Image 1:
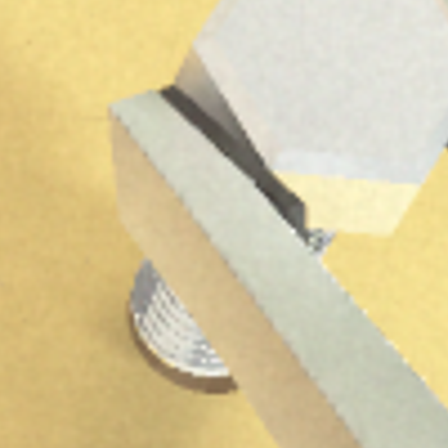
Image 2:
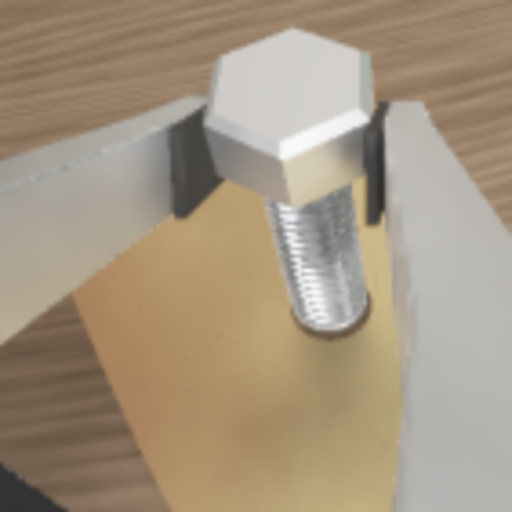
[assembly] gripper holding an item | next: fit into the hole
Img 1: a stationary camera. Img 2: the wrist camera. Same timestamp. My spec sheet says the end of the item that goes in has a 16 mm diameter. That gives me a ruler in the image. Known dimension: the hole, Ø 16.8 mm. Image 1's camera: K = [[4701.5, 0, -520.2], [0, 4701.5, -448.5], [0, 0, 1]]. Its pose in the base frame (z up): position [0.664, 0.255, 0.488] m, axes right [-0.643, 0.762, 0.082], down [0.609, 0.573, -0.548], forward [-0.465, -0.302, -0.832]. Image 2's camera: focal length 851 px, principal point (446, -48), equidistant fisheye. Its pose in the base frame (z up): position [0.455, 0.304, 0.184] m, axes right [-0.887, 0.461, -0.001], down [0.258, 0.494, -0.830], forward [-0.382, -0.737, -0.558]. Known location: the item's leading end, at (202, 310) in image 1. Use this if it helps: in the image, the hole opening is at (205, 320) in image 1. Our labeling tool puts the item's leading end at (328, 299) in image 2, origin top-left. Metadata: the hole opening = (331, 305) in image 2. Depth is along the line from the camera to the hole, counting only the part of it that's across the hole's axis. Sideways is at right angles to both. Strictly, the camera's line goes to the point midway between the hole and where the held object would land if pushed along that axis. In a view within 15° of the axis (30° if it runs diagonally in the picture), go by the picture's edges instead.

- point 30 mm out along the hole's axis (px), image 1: (268, 197)
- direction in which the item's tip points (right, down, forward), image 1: [-0.09, 0.53, 0.84]
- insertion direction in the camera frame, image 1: [-0.08, 0.55, 0.83]
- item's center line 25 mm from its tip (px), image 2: (314, 228)
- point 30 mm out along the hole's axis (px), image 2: (314, 216)
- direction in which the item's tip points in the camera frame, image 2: [0.00, 0.82, 0.57]
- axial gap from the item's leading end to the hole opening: 0.0013 m
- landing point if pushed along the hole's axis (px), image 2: (329, 302)
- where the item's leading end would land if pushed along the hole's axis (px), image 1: (199, 315)
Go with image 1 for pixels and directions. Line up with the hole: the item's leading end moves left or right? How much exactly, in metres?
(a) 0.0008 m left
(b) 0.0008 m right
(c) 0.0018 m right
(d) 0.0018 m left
b
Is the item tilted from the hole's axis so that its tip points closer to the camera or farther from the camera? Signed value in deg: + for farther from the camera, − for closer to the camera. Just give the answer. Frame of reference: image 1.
1
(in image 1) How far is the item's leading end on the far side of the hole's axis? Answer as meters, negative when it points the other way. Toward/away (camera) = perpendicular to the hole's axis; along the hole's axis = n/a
0.0001
